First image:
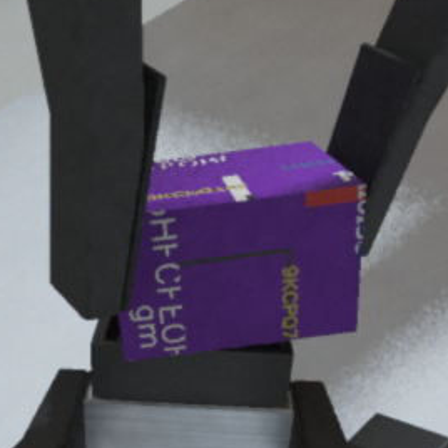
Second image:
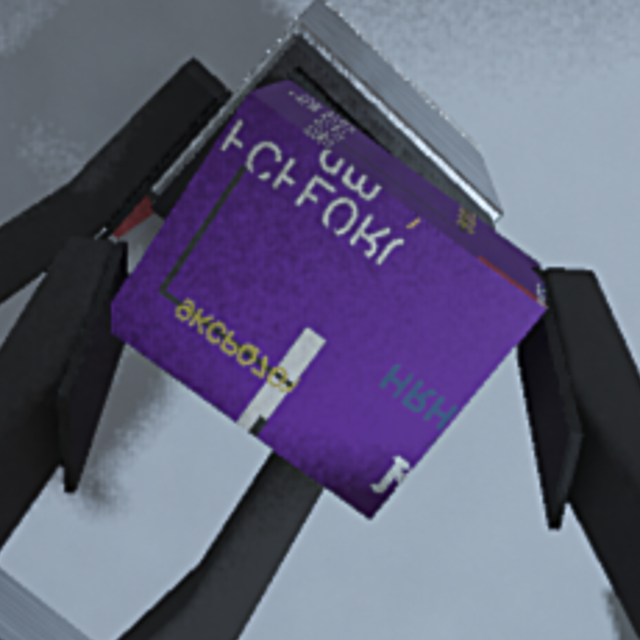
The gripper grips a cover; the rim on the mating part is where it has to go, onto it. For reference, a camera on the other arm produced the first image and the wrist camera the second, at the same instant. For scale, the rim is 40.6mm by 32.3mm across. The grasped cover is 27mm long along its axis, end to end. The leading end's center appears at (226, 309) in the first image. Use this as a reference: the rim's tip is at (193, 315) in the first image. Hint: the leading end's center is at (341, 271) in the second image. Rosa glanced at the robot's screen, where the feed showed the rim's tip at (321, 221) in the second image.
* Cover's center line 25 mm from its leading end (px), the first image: (219, 187)
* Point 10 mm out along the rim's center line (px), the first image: (195, 271)
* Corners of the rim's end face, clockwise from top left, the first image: (109, 283), (280, 291), (294, 354), (89, 344)
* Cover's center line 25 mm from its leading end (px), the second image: (315, 312)
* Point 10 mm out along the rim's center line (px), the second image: (317, 238)
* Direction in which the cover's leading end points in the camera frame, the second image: [0.21, -0.30, 0.93]
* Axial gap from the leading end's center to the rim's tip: 3.1 mm
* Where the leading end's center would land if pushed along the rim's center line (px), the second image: (342, 265)
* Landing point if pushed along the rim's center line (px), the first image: (225, 322)
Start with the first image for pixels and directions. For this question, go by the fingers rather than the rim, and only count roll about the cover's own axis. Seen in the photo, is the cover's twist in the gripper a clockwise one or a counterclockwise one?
It's a clockwise twist.
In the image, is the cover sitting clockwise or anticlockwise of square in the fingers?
clockwise
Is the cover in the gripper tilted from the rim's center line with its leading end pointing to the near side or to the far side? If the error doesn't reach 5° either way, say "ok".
ok
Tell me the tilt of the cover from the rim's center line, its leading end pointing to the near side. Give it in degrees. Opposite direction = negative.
-1
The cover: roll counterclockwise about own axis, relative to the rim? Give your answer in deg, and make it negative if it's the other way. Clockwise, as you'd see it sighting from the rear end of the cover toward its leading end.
8
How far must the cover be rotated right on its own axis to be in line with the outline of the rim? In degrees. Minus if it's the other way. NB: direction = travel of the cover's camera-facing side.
-8
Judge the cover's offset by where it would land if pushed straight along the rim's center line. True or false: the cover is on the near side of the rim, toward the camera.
True
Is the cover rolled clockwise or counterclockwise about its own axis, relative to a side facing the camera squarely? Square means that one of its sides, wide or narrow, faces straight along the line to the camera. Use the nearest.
Counterclockwise
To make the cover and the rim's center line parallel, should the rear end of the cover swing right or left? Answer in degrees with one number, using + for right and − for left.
7
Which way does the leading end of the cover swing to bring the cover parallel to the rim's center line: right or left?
Left
